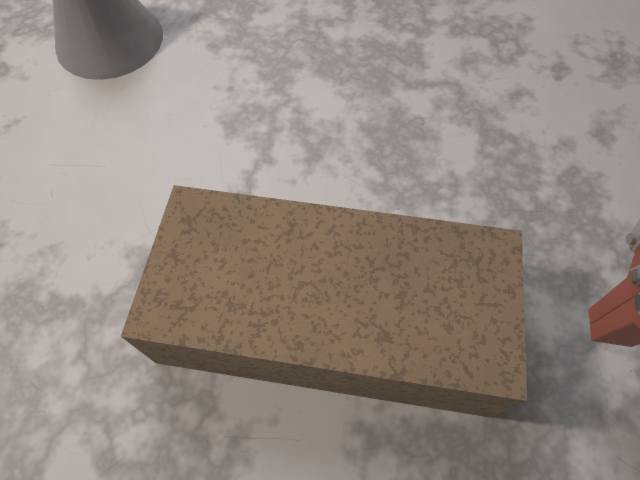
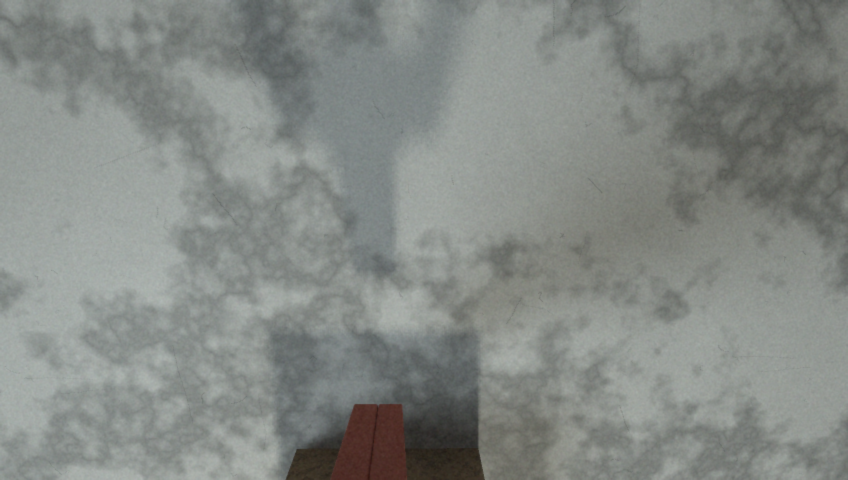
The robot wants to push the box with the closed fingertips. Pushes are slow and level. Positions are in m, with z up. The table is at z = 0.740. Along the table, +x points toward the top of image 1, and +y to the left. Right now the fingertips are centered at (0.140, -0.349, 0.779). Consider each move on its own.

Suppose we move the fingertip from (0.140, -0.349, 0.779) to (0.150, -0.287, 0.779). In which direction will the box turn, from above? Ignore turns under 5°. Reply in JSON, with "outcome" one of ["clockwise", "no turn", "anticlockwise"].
{"outcome": "no turn"}

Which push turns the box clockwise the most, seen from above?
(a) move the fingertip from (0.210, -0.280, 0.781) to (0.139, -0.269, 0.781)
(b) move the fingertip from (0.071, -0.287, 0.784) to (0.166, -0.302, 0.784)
(a)

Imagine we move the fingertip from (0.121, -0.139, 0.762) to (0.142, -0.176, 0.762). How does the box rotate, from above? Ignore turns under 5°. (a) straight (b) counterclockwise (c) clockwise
c
